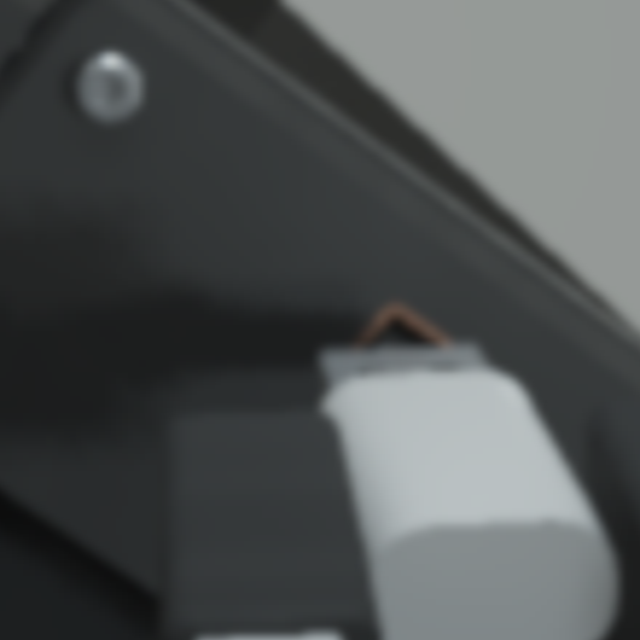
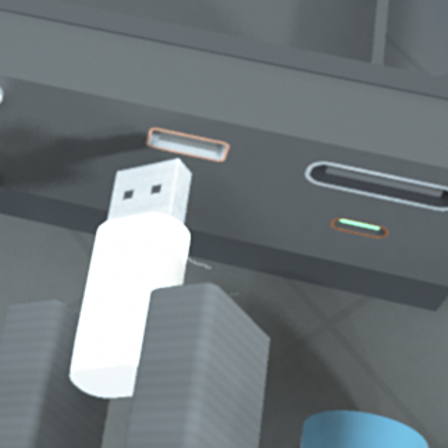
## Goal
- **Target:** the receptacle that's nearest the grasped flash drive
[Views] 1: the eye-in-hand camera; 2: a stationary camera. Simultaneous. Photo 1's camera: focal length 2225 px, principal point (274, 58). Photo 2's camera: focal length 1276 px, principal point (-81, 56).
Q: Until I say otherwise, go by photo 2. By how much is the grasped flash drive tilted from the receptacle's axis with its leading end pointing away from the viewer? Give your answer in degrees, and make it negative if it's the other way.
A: +3
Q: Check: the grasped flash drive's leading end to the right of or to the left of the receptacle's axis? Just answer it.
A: left
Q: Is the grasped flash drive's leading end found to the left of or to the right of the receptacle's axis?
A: left
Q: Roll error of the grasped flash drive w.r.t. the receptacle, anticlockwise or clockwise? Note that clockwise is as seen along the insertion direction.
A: anticlockwise
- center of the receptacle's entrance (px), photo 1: (435, 378)
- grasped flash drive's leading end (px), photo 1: (398, 377)
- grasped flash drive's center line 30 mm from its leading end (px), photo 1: (466, 533)
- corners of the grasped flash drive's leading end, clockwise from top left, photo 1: (319, 352), (476, 345), (476, 401), (319, 409)
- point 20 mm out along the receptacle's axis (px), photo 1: (470, 483)
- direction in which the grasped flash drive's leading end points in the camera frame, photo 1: [-0.09, -0.18, 0.98]
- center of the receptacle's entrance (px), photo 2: (187, 144)
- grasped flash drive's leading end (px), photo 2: (153, 172)
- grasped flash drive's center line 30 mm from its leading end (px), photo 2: (126, 328)
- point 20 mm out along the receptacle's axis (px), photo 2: (170, 246)
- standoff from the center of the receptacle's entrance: 7 mm
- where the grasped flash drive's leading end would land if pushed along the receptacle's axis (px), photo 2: (159, 138)
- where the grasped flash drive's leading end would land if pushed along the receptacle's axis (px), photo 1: (389, 344)
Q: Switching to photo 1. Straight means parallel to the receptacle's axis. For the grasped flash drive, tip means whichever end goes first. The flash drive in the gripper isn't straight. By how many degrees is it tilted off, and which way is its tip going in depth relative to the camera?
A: 2°, tip away from the camera
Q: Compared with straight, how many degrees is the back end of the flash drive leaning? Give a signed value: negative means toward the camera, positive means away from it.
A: -2°
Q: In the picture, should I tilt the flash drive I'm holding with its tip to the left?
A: No
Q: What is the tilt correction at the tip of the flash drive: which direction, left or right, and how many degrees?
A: Right, 3°
